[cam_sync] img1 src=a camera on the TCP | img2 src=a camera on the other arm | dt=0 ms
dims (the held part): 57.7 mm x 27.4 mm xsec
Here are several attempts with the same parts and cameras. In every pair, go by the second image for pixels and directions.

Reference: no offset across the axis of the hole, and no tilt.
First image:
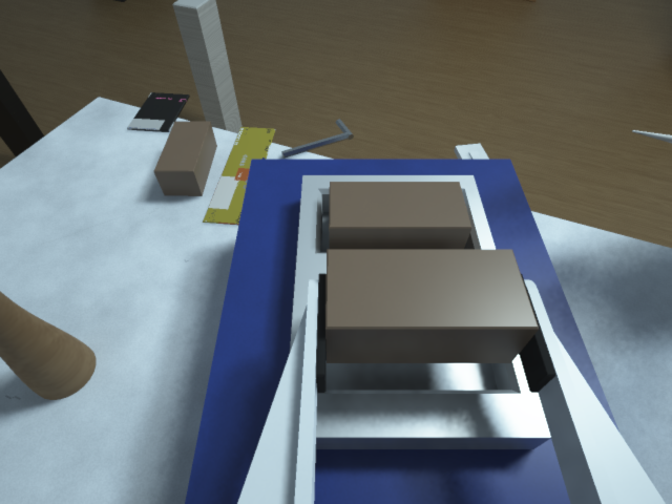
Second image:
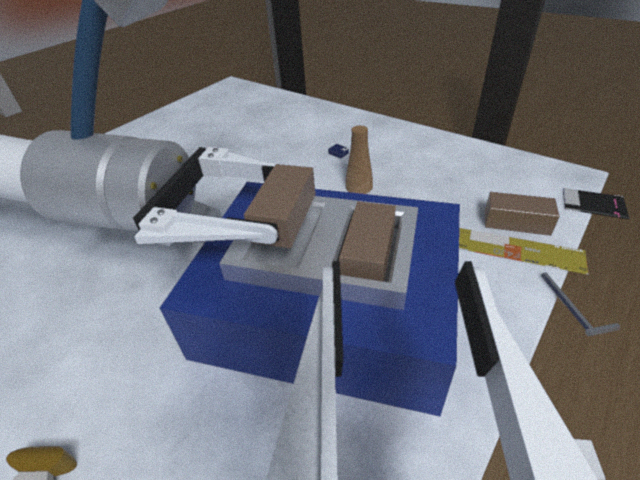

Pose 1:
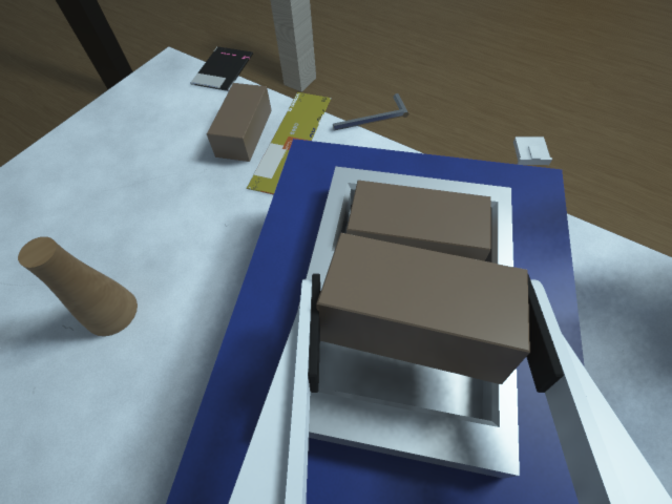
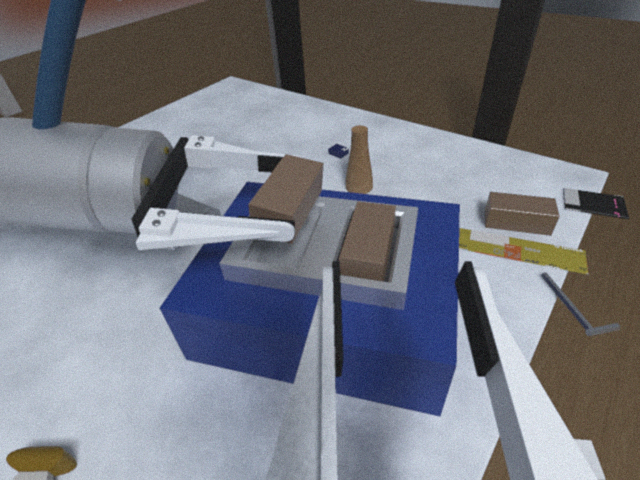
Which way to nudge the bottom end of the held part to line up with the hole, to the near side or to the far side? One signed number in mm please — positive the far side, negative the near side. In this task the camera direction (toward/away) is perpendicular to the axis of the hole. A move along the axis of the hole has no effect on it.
+2.8

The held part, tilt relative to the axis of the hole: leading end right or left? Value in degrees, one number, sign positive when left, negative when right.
+6.0

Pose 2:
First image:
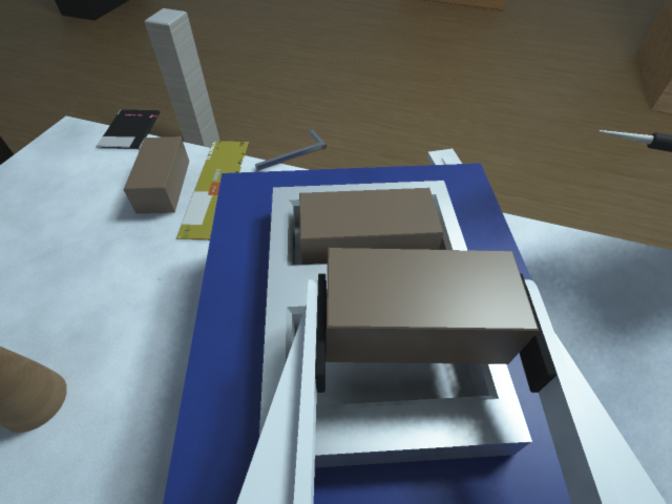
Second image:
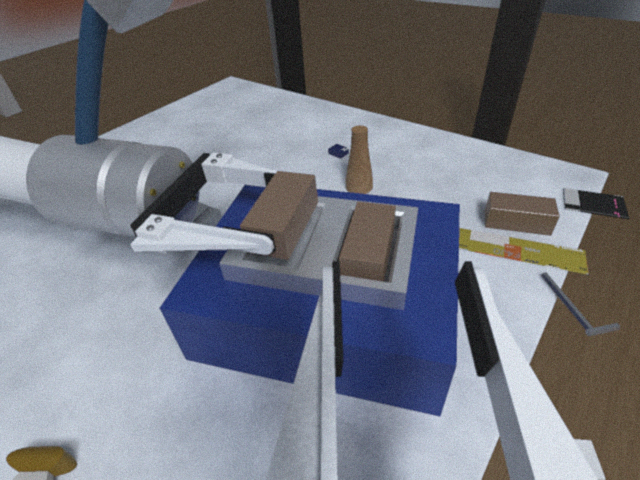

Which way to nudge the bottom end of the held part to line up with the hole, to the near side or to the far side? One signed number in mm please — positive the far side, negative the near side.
+9.3

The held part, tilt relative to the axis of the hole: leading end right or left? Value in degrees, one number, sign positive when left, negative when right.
-2.3

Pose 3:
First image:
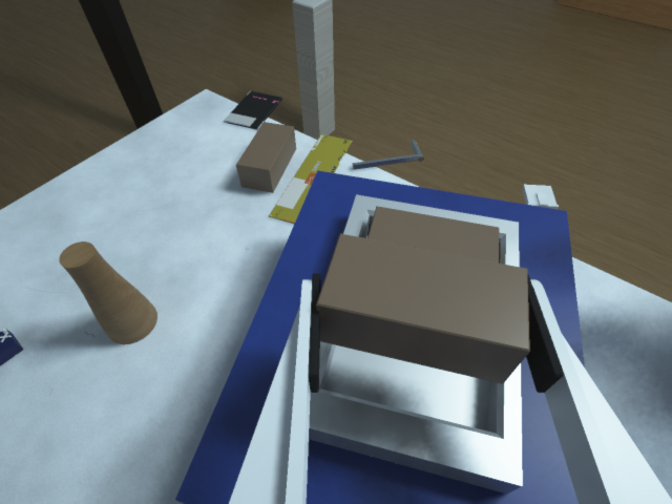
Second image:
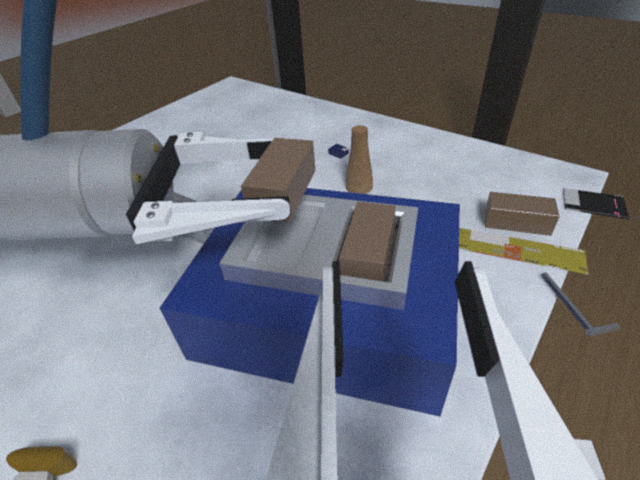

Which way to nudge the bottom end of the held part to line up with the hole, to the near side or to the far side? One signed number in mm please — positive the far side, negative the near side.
-2.8

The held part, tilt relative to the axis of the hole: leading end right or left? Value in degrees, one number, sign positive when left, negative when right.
-0.1

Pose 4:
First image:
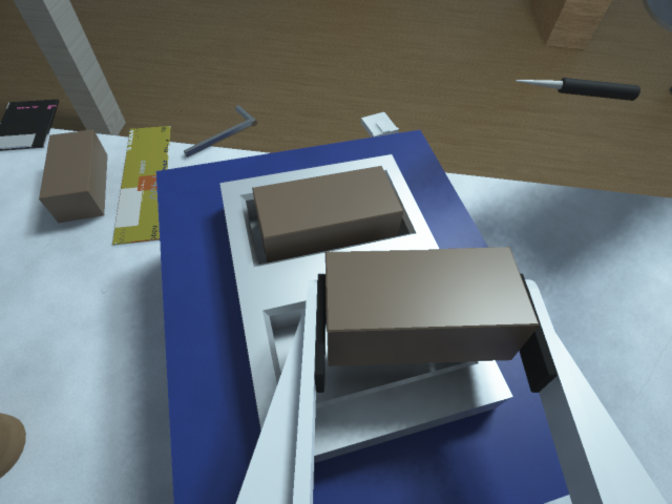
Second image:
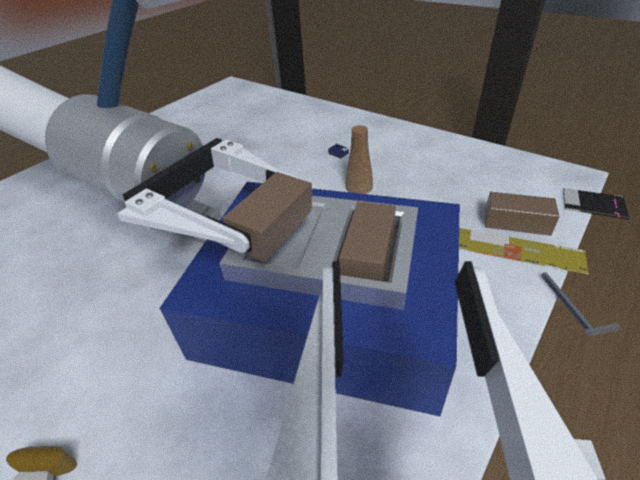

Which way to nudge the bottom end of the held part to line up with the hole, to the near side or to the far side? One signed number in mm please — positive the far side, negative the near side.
+10.2

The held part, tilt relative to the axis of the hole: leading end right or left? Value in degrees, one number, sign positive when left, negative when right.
+4.6
